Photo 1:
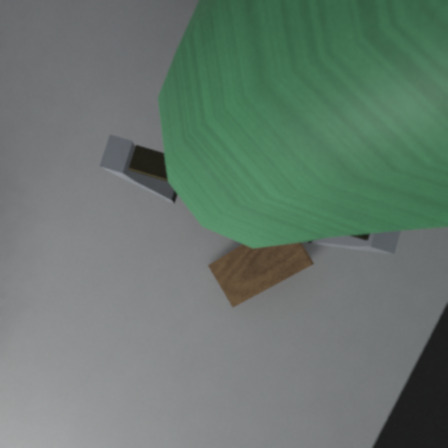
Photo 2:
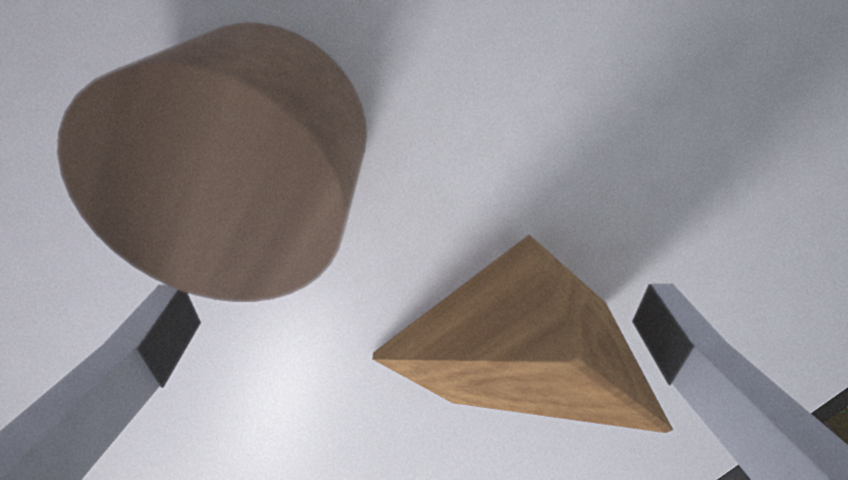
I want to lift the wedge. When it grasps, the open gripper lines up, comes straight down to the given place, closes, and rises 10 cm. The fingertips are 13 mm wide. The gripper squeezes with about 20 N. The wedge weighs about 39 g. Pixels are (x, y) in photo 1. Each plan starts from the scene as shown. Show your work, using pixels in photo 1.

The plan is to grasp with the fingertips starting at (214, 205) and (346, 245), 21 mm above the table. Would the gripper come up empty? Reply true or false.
Way in: clear.
The fingers overlap it by 21 mm from their tips.
They meet a corner or a slope.
That's too steep for friction to hold.
Answer: true

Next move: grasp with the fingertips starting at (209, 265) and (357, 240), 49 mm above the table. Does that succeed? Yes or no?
Way in: clear.
Between the pads: nothing. They close 7 mm short of it.
Answer: No
